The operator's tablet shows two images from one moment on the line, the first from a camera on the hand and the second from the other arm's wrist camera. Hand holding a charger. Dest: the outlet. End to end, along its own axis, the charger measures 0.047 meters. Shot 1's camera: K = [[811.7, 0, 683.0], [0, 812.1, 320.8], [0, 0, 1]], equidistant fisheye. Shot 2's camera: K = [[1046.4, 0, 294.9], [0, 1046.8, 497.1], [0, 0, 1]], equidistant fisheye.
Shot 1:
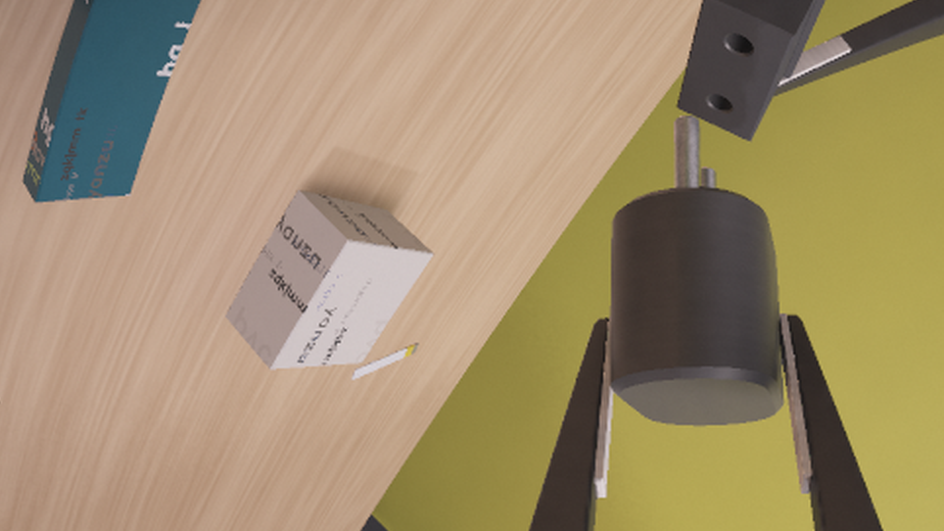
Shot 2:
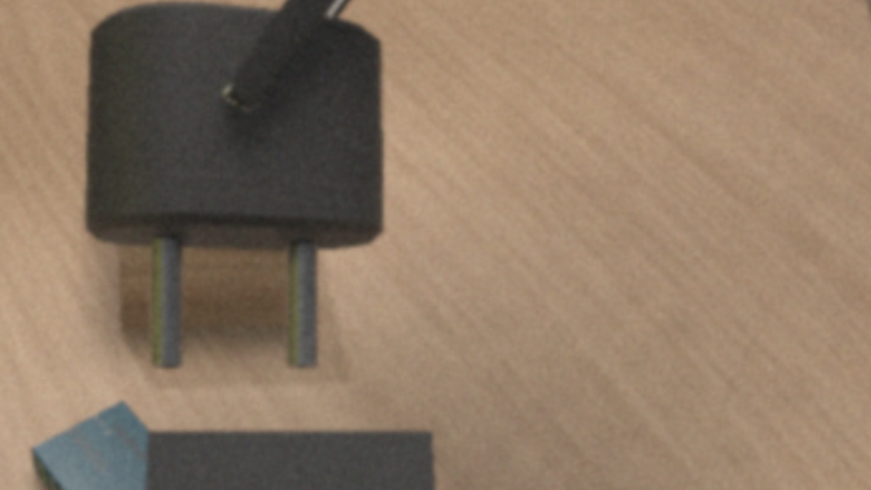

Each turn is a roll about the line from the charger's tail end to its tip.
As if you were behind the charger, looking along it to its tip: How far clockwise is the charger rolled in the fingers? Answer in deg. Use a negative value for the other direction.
-10
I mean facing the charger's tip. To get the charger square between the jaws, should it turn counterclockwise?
yes
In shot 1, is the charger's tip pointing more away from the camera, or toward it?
away
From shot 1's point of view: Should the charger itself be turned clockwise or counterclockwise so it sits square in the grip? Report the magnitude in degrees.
clockwise, 10 degrees
